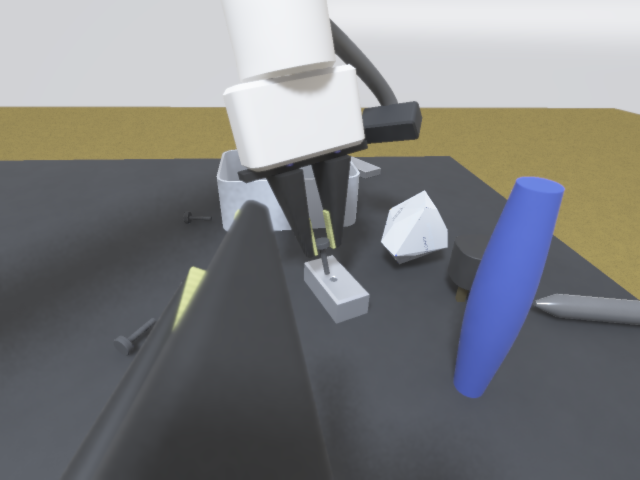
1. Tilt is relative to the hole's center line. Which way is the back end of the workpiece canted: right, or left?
It's canted left.

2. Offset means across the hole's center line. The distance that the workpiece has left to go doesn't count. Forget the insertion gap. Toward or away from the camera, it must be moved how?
Toward the camera

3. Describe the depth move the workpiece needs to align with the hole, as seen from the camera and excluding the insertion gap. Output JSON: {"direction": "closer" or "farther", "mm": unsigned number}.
{"direction": "closer", "mm": 3.4}

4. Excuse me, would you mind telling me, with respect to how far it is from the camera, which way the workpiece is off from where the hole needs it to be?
Too far from the camera

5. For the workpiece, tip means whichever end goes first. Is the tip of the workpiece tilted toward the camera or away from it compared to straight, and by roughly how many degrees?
Toward the camera, 7.5°

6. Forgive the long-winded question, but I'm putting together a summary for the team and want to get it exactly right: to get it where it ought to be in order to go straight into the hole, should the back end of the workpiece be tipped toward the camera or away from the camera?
Toward

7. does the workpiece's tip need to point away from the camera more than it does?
yes

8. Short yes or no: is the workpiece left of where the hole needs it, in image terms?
Yes

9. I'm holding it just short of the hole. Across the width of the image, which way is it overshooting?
To the left.
